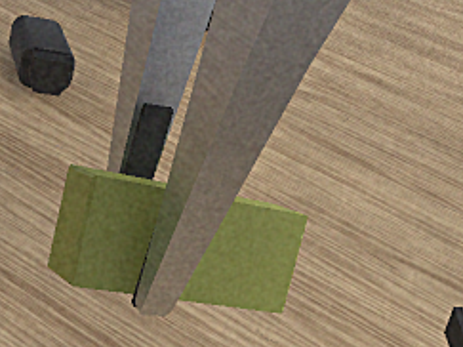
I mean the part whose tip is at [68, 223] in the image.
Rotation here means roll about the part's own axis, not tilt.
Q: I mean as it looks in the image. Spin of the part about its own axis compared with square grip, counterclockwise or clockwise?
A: Counterclockwise
